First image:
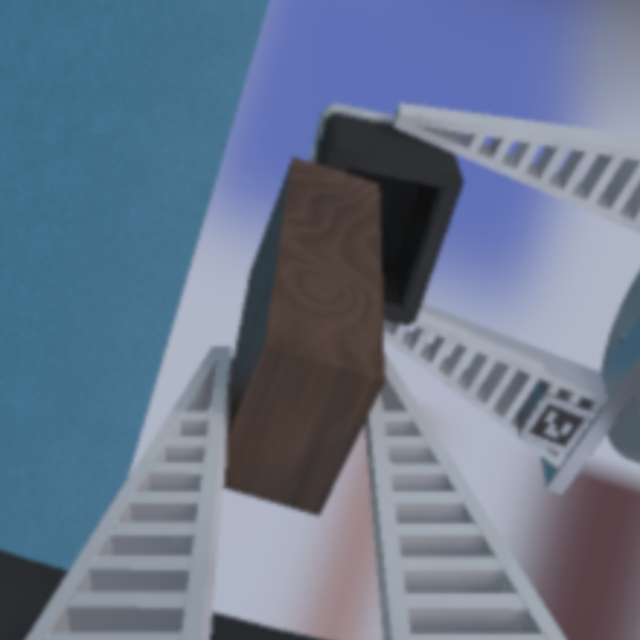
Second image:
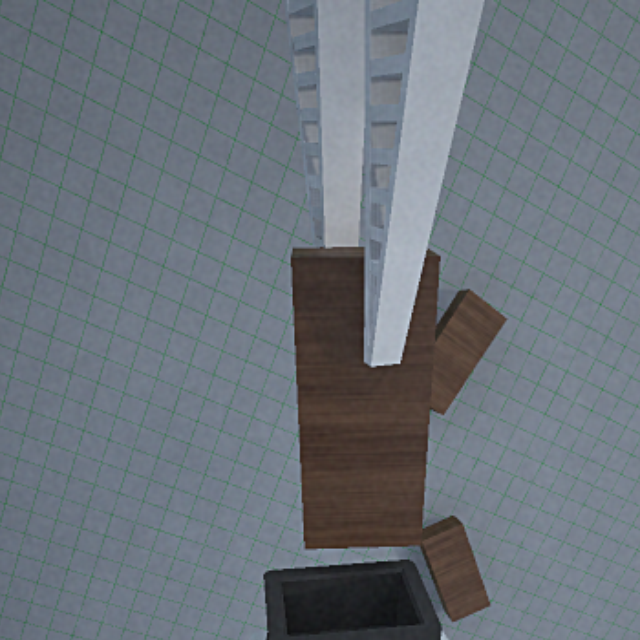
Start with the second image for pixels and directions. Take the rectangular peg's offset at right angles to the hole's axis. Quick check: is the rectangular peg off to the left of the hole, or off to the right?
It's off to the right.

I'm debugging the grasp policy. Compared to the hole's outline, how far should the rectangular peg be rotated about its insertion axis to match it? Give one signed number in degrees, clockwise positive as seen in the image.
-6°

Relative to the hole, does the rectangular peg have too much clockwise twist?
Yes.

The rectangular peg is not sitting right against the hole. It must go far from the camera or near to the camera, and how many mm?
Near to the camera, by 19.0 mm.

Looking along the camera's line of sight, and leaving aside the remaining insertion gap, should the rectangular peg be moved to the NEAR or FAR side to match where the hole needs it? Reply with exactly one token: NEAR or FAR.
NEAR

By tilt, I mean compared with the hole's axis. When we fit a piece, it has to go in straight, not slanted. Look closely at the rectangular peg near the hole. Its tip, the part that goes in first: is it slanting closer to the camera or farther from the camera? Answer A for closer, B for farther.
A

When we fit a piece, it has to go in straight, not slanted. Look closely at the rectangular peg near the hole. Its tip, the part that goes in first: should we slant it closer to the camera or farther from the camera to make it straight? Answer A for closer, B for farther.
B

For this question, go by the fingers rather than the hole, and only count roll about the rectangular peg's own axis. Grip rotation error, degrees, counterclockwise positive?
-19°
